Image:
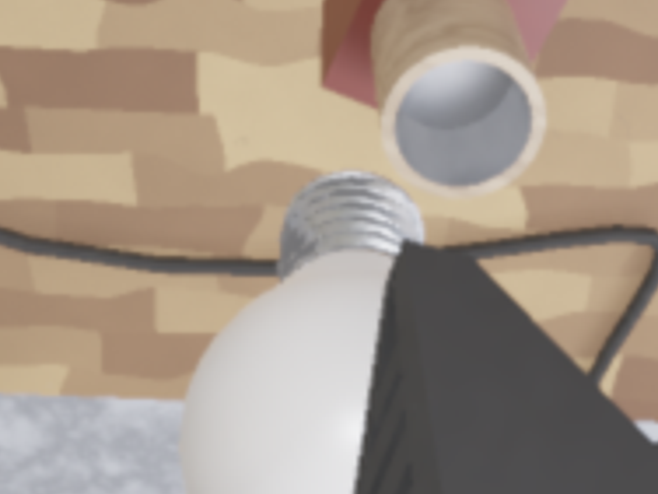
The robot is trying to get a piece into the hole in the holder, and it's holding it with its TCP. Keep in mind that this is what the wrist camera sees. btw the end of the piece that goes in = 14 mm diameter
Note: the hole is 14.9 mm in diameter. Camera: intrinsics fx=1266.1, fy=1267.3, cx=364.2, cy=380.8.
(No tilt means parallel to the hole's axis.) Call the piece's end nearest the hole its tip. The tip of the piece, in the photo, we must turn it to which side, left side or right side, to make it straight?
left
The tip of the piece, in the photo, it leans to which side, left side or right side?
right
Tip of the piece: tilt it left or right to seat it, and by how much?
Left by 2°
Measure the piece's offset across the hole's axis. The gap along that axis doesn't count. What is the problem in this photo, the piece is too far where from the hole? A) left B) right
A
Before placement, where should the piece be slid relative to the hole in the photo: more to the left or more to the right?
It should be slid more to the right.
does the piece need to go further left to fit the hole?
no
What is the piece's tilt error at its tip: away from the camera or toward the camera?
The tip is off by 2° toward the camera.
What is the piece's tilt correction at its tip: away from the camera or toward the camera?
The tip needs 2° away from the camera.
